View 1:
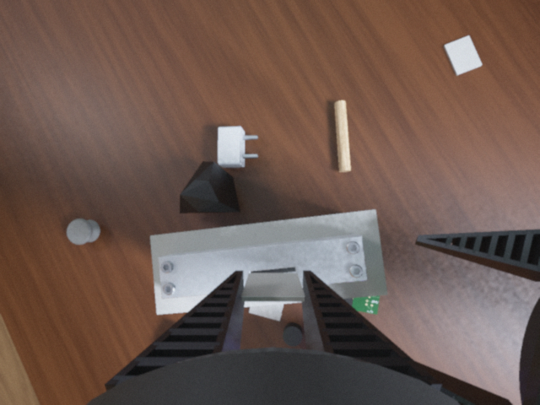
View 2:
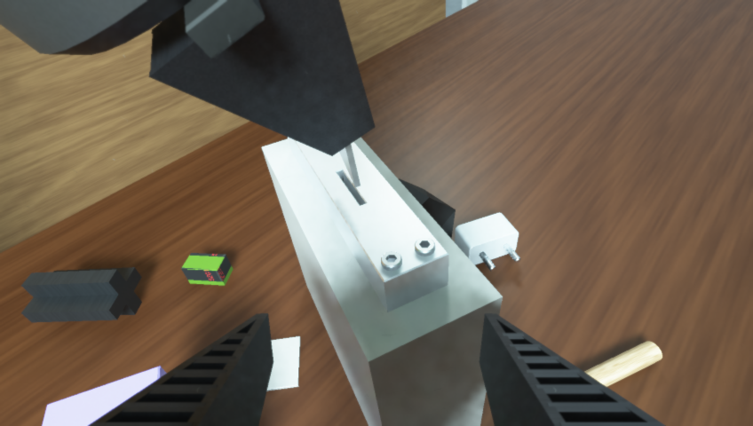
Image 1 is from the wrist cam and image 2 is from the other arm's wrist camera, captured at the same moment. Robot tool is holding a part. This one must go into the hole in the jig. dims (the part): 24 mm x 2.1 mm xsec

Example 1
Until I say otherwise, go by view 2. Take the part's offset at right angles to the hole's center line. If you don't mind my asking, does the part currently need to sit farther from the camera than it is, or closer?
farther
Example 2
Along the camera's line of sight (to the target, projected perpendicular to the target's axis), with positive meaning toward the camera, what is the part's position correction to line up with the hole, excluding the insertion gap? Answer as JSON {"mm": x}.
{"mm": -1.3}
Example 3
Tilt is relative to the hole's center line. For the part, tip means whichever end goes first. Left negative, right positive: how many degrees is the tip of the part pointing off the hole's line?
3°
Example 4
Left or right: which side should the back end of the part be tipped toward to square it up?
Right
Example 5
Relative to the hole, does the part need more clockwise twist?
No.
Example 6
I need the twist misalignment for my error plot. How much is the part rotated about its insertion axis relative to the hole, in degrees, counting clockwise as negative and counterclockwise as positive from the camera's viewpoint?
-7°
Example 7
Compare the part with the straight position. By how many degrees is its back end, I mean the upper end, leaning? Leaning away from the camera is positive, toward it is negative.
-7°
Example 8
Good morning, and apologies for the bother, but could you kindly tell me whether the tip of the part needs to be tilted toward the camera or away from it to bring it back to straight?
Toward
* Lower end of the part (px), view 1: (273, 275)
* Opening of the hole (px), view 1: (272, 271)
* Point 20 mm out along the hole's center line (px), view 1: (267, 279)
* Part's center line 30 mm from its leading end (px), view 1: (273, 297)
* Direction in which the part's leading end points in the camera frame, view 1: [0.00, -0.03, 1.00]
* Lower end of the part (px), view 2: (348, 166)
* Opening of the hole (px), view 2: (350, 186)
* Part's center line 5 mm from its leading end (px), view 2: (345, 155)
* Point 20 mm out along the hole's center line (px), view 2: (342, 142)
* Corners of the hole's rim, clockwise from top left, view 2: (336, 171), (341, 169), (366, 202), (360, 205)
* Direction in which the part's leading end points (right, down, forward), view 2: [0.13, 0.65, 0.75]
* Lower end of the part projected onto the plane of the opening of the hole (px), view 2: (352, 188)
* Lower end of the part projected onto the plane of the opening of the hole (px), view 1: (275, 271)
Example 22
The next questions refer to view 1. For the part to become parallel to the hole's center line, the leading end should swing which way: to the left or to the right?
Right
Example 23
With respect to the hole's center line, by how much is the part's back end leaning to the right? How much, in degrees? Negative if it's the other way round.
6
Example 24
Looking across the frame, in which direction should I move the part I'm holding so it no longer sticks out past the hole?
To the left.
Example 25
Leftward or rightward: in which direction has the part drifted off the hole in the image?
Rightward
